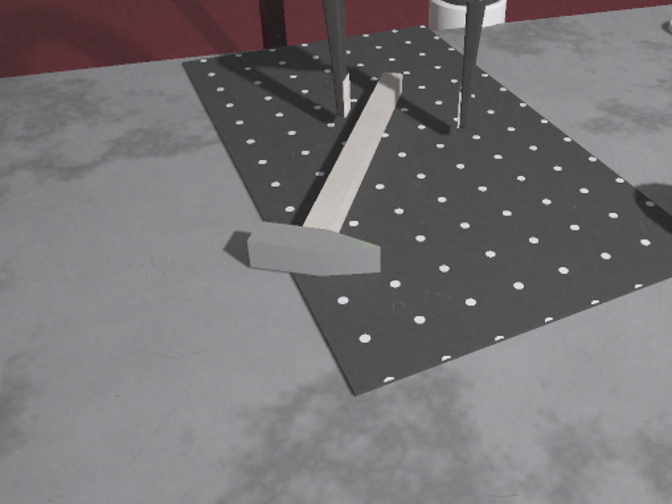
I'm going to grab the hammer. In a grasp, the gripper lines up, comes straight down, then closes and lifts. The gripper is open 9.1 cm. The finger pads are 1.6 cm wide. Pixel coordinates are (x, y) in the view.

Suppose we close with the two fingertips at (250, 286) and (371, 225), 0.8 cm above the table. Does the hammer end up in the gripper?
Yes
